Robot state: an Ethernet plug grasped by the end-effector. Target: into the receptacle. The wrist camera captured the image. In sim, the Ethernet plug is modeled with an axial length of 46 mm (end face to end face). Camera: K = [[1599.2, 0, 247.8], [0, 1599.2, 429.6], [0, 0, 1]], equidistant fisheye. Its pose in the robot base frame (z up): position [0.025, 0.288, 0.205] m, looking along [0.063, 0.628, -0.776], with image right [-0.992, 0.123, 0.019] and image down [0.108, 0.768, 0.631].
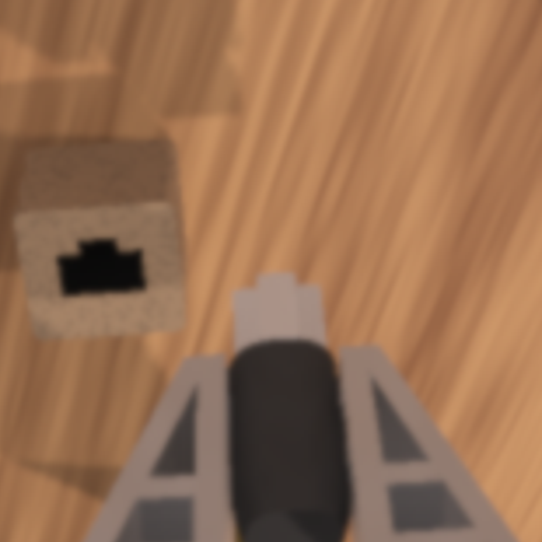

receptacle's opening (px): [101, 273]
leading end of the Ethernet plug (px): [277, 306]
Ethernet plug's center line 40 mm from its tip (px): [292, 506]
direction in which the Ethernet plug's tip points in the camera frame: [-0.03, -0.63, 0.77]
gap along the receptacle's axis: 10.5 mm
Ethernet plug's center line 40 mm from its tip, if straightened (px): [289, 505]
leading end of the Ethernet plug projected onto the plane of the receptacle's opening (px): [274, 263]

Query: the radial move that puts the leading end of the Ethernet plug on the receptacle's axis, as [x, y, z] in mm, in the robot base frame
[24.2, -1.7, 0.0]

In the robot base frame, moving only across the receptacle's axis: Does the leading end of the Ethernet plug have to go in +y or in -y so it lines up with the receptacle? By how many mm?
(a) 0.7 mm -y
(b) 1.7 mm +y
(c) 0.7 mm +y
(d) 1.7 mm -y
d

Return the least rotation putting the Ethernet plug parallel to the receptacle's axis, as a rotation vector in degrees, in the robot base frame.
[0, 0, 0]

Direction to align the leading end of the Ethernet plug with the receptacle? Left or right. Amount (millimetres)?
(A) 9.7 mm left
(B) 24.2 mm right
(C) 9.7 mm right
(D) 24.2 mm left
D

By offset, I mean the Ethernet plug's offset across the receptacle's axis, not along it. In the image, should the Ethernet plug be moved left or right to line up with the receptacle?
Left

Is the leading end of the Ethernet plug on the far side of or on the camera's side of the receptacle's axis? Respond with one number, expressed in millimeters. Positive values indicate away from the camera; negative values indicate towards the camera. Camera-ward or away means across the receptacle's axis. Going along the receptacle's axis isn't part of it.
-2.2

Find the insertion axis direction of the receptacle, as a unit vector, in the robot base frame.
[0.00, 0.00, -1.00]
